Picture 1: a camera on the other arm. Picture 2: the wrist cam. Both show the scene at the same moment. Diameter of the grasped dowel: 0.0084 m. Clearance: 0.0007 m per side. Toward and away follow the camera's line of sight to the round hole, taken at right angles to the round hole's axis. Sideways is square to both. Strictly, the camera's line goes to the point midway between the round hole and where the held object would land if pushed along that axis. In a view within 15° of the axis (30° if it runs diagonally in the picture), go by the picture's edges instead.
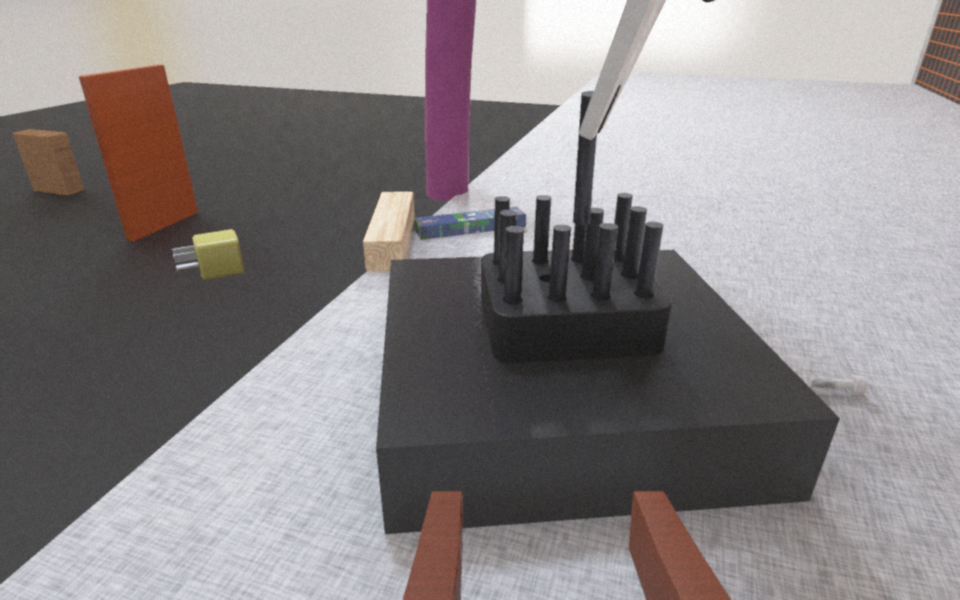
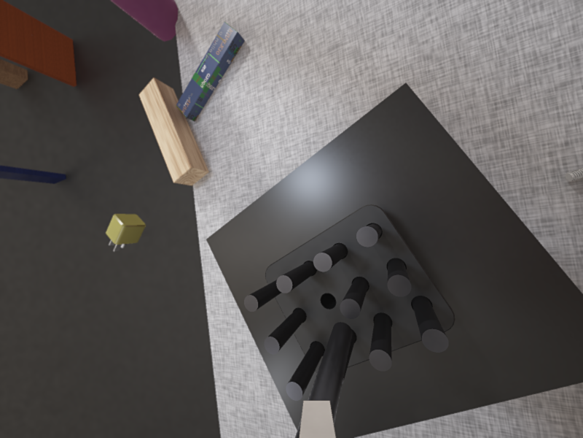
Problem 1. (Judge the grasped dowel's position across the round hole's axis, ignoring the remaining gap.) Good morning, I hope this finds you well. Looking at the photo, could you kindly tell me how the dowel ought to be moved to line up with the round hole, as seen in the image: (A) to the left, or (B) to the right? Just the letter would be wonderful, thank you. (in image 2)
A

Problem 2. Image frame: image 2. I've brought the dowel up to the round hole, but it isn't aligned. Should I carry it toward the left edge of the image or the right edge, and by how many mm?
The left edge, 12.9 mm

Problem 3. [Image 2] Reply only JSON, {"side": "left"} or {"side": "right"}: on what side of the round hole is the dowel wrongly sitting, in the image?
{"side": "right"}

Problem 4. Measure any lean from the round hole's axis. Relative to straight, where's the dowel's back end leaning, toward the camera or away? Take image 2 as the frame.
It's leaning away from the camera.

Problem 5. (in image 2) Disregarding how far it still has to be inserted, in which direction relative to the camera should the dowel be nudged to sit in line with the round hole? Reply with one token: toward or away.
away

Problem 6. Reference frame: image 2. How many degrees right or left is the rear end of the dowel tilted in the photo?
5° right.
